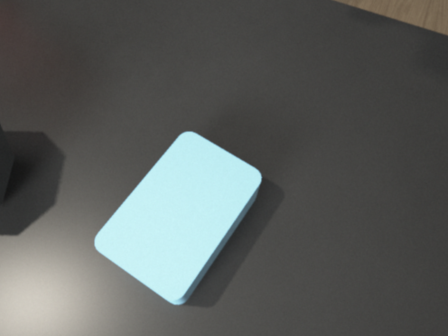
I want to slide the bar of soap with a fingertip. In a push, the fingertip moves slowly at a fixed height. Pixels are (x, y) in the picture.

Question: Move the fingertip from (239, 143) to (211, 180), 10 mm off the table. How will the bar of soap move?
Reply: It slides along with almost no turn.
